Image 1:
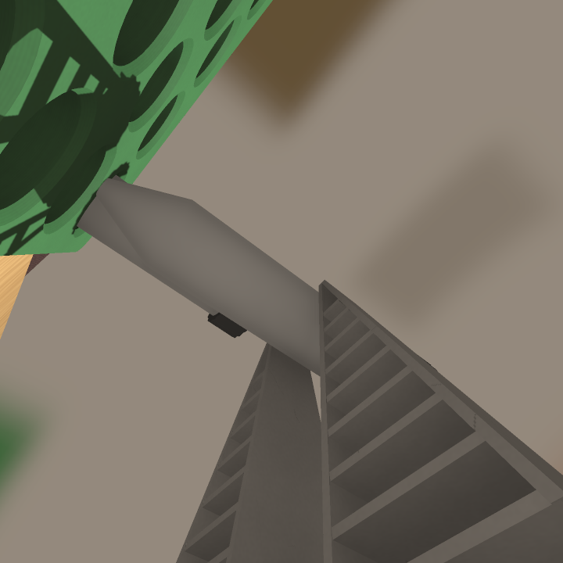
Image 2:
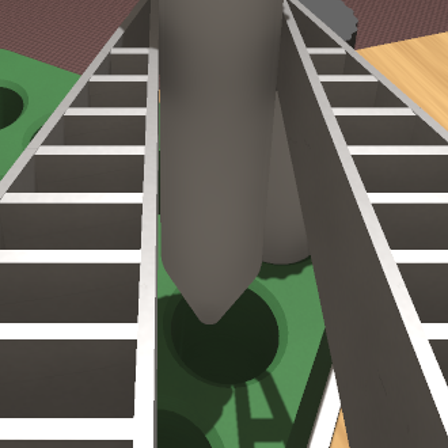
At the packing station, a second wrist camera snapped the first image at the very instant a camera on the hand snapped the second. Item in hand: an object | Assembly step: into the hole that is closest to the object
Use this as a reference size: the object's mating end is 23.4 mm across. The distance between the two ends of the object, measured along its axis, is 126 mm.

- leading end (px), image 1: (102, 186)
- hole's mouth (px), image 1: (82, 188)
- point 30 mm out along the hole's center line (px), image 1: (175, 253)
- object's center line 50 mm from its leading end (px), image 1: (248, 286)
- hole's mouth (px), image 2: (225, 324)
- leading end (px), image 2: (208, 313)
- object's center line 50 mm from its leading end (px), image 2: (214, 155)
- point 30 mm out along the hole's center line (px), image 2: (230, 239)
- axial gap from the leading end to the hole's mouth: 4.0 mm
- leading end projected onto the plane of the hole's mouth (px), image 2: (208, 324)
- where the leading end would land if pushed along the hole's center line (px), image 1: (89, 177)
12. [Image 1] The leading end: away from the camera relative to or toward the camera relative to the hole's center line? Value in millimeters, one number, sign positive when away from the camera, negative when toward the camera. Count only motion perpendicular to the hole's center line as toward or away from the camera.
-1.9
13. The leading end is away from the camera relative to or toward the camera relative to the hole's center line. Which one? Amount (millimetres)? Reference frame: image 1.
toward, 1.9 mm
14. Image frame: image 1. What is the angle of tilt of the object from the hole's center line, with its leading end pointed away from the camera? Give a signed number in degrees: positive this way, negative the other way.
-1
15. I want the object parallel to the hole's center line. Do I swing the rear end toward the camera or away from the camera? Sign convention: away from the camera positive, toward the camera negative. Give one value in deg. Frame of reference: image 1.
-1
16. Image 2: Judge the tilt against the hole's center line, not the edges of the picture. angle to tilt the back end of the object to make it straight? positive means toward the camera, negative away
+2°
